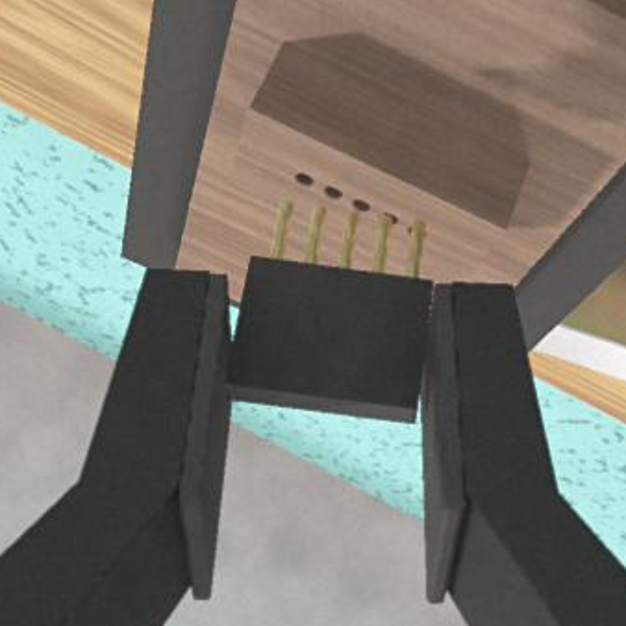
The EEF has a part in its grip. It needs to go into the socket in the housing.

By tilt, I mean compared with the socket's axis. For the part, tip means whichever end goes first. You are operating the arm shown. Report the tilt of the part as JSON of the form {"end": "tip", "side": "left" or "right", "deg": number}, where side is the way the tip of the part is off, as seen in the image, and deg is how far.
{"end": "tip", "side": "left", "deg": 12}
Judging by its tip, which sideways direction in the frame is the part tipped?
Left
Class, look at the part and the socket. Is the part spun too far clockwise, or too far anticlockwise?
anticlockwise
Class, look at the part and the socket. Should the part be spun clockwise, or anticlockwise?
clockwise
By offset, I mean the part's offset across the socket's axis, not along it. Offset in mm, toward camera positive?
7 mm
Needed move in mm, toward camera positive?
-7 mm
